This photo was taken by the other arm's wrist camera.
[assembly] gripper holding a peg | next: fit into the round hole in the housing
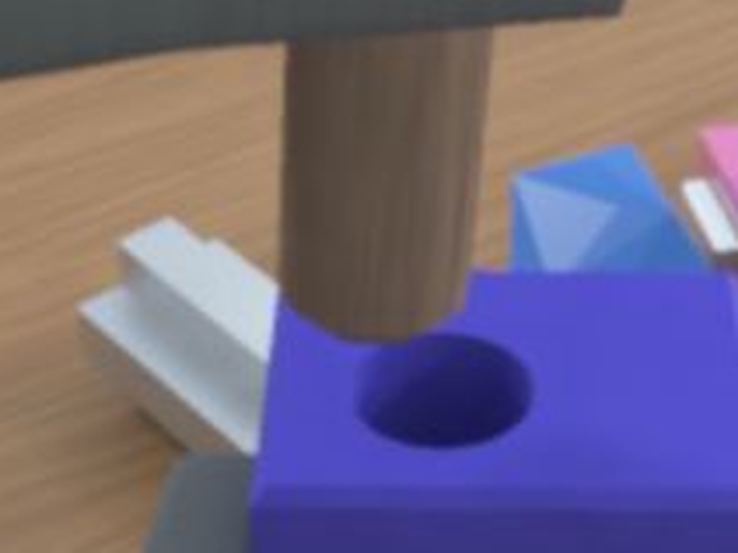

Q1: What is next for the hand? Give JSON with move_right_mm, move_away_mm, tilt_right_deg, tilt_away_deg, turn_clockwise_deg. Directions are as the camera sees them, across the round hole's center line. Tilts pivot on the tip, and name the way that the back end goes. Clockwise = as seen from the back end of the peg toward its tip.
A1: {"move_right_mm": 5.1, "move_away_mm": 2.7, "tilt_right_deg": -4, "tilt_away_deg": -2, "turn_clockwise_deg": 0}
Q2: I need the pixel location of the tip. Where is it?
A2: x=371, y=306
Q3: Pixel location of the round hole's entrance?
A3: x=441, y=388
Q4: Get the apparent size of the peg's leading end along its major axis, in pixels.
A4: 135 px
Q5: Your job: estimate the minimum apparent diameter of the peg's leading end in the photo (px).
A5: 75 px
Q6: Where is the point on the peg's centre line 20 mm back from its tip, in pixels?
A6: x=387, y=57
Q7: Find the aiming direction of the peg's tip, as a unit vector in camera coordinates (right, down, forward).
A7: [-0.08, 0.83, 0.55]
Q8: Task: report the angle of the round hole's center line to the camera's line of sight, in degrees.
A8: 52°
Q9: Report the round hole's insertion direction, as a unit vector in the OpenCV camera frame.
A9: [-0.01, 0.81, 0.59]
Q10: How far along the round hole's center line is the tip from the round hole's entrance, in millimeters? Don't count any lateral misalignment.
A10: 9.8 mm
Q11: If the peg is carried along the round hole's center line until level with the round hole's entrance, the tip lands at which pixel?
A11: x=373, y=411
